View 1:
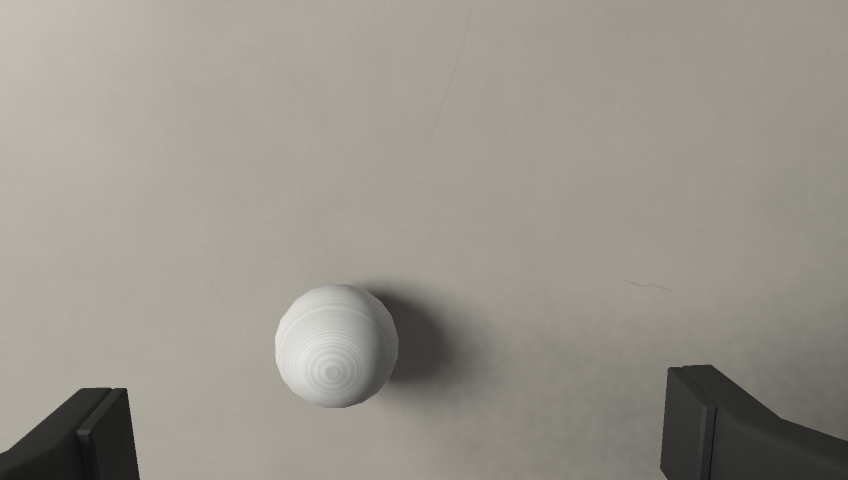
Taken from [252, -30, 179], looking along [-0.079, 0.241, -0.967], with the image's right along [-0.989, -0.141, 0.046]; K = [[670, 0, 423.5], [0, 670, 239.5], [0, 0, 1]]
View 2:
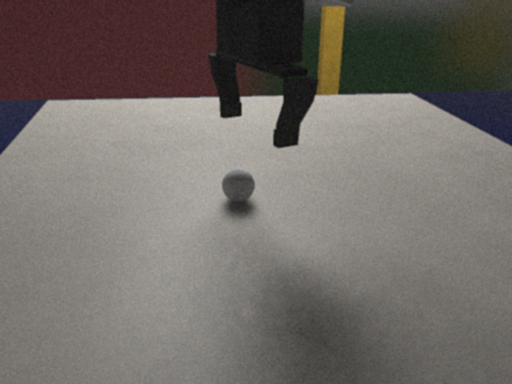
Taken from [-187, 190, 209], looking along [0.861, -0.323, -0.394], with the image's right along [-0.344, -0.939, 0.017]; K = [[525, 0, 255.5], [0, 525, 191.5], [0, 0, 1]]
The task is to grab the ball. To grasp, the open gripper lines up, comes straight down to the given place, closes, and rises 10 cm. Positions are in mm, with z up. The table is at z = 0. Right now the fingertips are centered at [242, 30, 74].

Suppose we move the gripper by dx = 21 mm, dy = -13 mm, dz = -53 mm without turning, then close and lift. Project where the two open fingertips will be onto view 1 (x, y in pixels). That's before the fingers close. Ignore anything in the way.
[130, 265] and [508, 253]

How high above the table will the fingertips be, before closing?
21 mm

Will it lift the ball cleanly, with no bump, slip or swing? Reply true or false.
false
